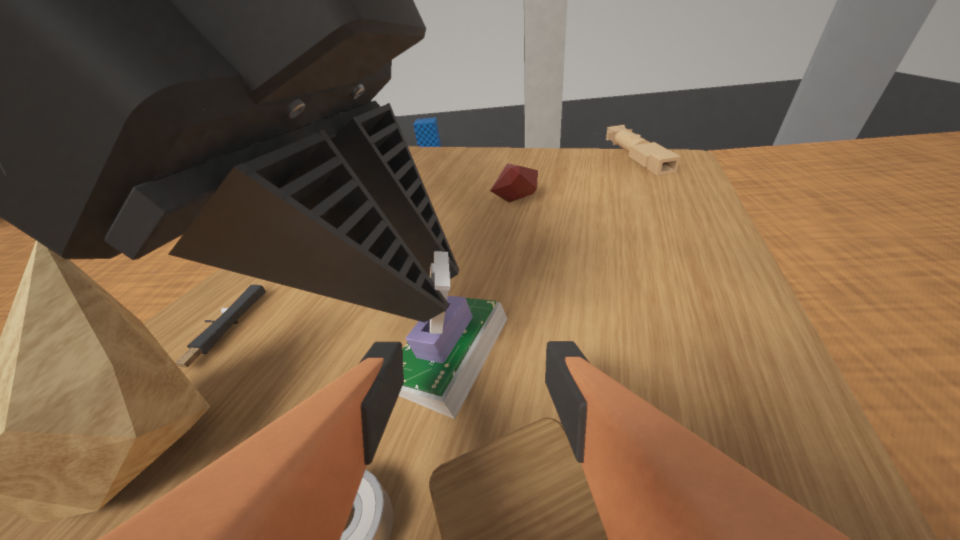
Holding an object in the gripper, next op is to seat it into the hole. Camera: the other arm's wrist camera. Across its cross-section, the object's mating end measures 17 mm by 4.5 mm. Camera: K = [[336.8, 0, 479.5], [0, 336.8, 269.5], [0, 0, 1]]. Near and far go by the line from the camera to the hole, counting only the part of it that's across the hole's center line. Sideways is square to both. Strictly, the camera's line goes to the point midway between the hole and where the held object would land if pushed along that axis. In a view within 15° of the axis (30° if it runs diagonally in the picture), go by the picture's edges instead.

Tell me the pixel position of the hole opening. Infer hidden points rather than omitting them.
(436, 316)
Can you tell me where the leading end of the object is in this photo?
(435, 317)
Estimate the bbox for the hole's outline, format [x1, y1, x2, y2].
[420, 302, 451, 332]
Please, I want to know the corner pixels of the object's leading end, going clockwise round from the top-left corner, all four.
(429, 301), (440, 301), (441, 334), (430, 333)
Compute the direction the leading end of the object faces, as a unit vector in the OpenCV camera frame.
[-0.17, 0.76, 0.63]
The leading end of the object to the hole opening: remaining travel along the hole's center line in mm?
2.8 mm
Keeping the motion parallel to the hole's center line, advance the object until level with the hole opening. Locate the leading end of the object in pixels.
(438, 322)
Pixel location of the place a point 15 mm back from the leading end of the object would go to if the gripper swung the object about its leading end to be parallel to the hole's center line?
(421, 287)
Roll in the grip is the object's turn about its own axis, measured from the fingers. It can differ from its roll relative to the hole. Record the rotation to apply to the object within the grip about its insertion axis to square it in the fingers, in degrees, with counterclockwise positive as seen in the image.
-15°
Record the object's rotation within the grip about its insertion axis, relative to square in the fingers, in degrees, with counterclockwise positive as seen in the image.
+15°
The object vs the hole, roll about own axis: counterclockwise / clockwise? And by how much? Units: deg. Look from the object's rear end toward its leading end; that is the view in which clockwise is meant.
32° counterclockwise
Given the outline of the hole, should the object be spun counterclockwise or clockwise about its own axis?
clockwise
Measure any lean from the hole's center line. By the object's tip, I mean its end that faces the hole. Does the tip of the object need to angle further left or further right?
Further right
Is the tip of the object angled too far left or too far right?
Too far left
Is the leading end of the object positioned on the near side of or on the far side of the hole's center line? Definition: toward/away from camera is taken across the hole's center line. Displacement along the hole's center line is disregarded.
near side
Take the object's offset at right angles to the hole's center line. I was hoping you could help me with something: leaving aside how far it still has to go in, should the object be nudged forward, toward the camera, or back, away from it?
back
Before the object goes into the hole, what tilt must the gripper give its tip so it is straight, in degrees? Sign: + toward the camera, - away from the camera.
+16°
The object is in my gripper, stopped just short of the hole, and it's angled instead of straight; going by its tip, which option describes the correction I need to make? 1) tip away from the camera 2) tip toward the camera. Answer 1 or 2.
2
